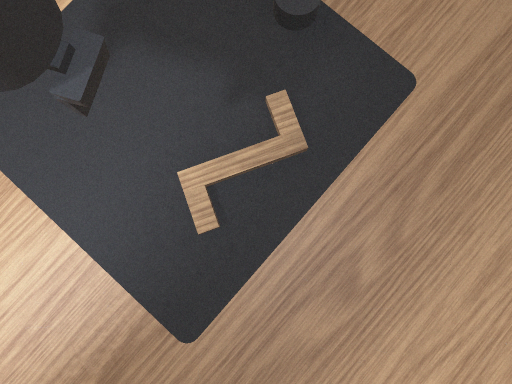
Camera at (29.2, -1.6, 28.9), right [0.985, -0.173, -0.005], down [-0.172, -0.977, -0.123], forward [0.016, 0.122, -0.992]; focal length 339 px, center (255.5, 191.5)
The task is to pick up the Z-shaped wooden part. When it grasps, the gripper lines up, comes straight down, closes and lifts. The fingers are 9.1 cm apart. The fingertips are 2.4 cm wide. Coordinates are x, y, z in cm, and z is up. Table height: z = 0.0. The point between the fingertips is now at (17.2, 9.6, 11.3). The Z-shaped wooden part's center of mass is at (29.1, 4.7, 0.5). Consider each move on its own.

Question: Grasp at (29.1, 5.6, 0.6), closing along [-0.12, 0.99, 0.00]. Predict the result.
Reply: It's held firmly, and lifts cleanly.

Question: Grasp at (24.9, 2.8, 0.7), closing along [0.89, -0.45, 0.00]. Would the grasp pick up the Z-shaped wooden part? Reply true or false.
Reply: true

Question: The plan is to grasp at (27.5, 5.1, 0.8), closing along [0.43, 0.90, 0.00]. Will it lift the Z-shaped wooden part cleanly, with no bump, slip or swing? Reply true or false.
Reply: false

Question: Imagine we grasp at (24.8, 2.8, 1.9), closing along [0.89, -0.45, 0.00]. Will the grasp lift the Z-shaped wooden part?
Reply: No.

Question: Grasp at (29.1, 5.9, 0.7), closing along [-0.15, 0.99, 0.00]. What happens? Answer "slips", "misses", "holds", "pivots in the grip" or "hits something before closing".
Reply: holds

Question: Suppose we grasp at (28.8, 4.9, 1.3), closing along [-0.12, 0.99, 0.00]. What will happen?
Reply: The fingers miss it, and close on air.

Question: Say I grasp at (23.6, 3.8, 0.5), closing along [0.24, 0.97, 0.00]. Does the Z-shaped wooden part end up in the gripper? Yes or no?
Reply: No

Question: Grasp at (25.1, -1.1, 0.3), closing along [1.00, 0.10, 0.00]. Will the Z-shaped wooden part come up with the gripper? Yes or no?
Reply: Yes

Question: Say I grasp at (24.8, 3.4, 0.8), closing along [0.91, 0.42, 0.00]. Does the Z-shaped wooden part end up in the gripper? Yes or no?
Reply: No

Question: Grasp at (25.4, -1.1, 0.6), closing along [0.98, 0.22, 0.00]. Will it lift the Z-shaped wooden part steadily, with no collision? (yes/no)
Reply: yes
